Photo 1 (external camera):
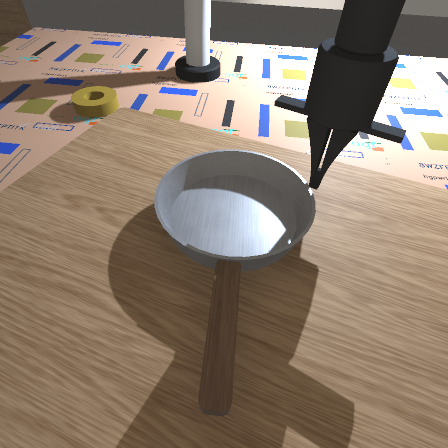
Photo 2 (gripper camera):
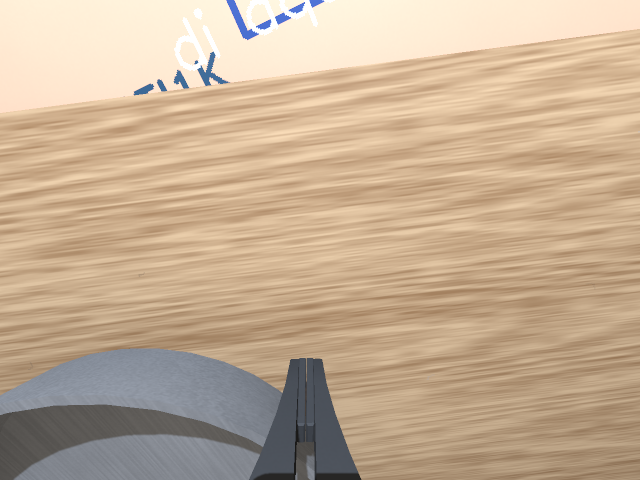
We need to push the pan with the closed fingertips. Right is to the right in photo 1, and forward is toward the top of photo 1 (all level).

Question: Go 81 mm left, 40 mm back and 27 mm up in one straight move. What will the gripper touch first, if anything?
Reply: The pan
